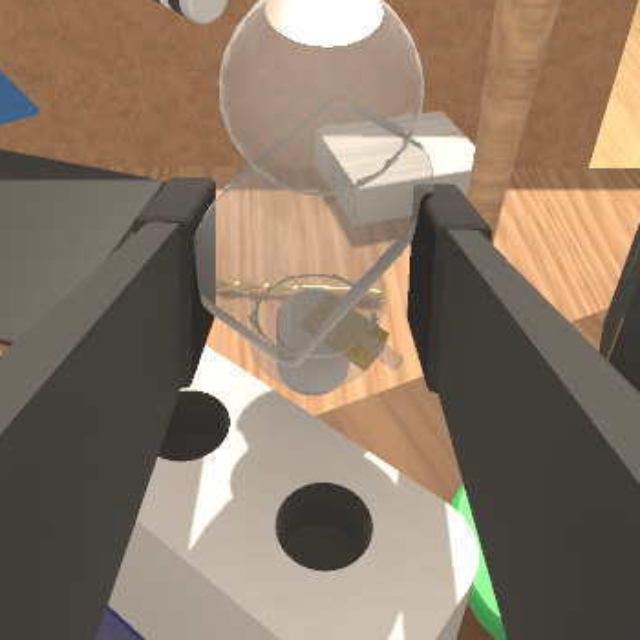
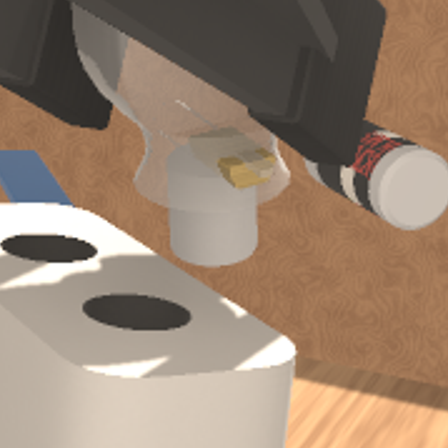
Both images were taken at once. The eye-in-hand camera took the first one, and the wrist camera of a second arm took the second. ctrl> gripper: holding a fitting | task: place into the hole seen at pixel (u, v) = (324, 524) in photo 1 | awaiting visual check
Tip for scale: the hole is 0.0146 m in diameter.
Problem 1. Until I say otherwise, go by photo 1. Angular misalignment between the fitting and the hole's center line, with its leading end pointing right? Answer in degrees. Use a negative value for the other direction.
1
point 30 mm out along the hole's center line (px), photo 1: (338, 388)
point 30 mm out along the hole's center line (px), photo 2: (156, 89)
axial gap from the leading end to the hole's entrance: 1.6 mm

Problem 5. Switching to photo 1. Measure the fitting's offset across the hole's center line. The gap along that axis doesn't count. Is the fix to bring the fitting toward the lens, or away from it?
Toward the lens, 30.0 mm.

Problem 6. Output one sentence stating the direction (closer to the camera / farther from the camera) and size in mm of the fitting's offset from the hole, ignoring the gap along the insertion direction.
The fitting is 30.0 mm farther from the camera.

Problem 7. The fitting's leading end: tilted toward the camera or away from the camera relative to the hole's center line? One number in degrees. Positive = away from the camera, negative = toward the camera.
14

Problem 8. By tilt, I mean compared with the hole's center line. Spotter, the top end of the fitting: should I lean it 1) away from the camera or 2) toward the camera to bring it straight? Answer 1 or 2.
1
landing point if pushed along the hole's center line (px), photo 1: (312, 371)
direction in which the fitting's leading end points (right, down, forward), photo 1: [-0.05, 0.65, 0.76]
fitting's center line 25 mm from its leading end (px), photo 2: (208, 90)
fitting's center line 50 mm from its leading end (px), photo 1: (319, 175)
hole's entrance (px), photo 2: (136, 311)
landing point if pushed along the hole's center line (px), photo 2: (212, 256)
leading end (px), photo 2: (213, 246)
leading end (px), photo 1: (313, 364)
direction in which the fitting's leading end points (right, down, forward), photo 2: [0.09, 0.90, 0.43]

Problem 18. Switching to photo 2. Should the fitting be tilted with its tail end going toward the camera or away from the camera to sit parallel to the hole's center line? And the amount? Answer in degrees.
away, 12°
